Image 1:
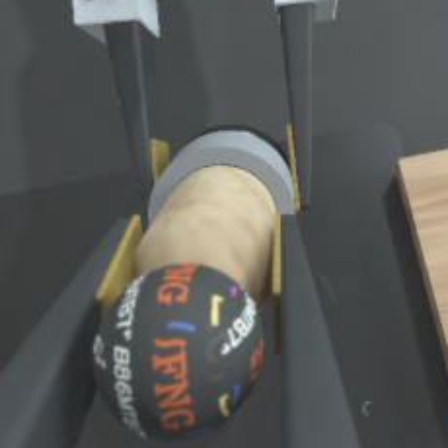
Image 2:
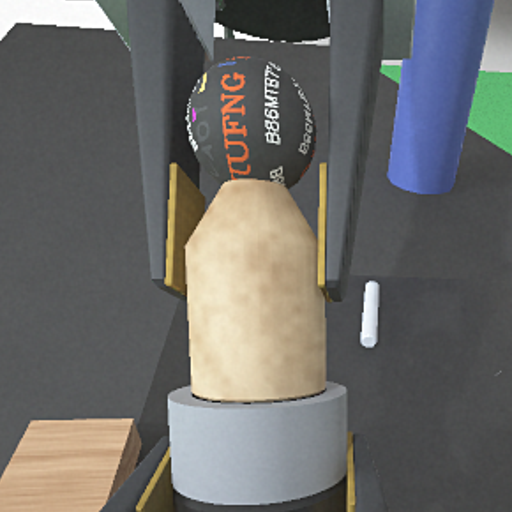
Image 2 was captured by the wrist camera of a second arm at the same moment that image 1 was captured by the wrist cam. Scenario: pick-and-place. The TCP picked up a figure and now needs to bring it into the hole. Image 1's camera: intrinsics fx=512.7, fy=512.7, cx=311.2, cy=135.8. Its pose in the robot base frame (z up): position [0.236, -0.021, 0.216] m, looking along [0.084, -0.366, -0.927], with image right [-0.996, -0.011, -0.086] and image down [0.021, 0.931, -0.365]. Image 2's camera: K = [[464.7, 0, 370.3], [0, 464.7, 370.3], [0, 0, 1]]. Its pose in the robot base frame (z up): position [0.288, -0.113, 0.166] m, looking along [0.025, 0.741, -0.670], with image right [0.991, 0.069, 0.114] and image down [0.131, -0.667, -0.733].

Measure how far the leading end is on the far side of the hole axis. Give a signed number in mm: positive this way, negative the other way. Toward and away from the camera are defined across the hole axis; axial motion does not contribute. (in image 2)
0

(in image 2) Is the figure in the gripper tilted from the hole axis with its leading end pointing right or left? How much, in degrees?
0°

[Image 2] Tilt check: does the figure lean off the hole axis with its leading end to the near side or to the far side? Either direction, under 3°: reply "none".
none
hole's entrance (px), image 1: (222, 217)
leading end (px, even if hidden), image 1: (222, 217)
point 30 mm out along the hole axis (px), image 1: (202, 279)
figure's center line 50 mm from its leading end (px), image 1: (181, 348)
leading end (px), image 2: (261, 389)
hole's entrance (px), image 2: (261, 390)
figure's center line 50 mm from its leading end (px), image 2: (253, 129)
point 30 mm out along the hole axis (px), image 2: (256, 238)
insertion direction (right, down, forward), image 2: [0.00, 0.99, 0.13]
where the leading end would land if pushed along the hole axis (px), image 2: (261, 390)
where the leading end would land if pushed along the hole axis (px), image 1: (222, 217)
